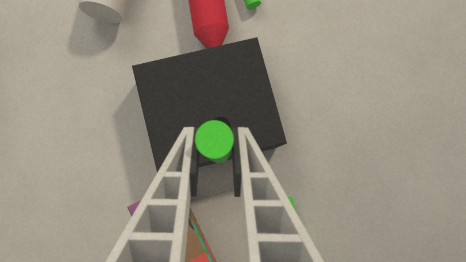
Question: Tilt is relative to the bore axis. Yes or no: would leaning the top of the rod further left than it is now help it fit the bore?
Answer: no
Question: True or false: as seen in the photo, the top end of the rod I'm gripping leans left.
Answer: True
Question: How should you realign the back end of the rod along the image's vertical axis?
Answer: Tilt it up
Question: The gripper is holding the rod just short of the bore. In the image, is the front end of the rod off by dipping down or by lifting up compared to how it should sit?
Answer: up
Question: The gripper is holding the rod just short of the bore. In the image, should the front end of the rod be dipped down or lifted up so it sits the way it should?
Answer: down
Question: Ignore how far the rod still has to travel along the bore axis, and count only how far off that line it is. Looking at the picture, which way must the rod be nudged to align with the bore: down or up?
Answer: Up
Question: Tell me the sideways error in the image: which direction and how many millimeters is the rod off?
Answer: Left, 3.9 mm
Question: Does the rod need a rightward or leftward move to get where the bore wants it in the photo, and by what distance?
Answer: Rightward, 3.9 mm
